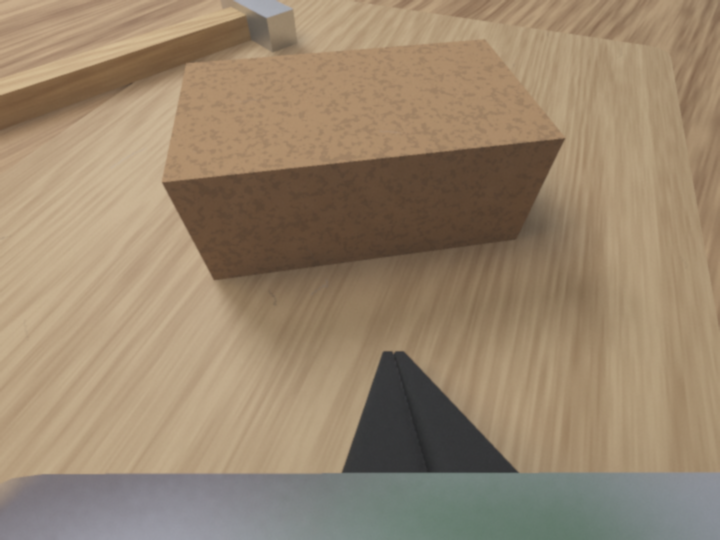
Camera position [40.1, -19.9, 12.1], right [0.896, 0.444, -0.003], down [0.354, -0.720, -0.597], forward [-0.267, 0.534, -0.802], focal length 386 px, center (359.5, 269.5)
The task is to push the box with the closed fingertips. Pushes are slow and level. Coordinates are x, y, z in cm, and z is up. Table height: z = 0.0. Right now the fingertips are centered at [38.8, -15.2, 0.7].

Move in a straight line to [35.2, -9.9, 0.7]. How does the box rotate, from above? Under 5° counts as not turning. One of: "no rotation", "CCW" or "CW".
no rotation
